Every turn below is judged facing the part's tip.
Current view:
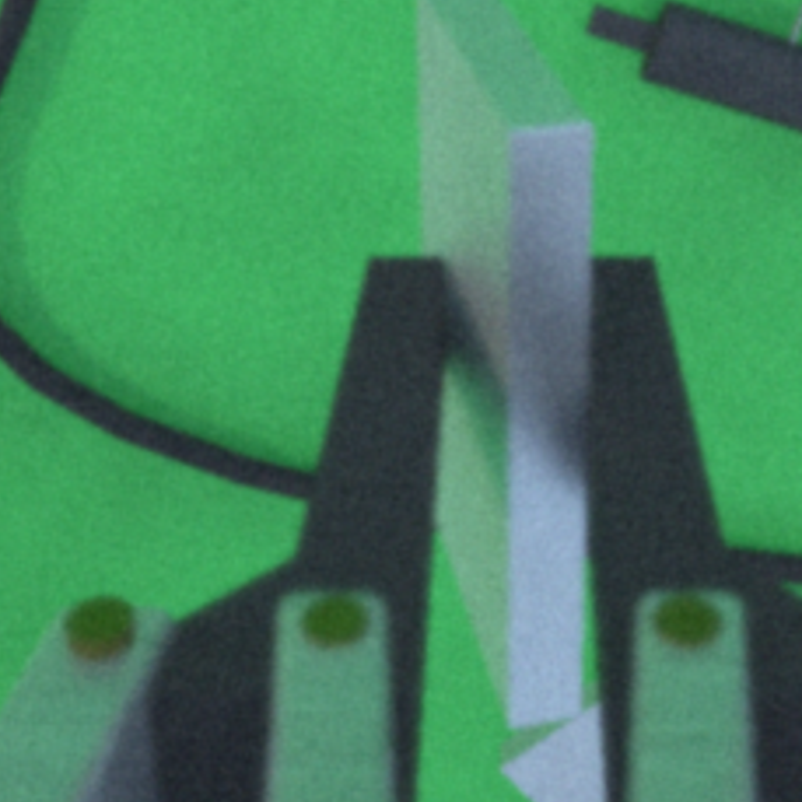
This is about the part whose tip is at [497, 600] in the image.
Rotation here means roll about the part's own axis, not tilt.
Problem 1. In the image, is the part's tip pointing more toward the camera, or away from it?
Away
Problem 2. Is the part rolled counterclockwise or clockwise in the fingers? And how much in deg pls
15° clockwise
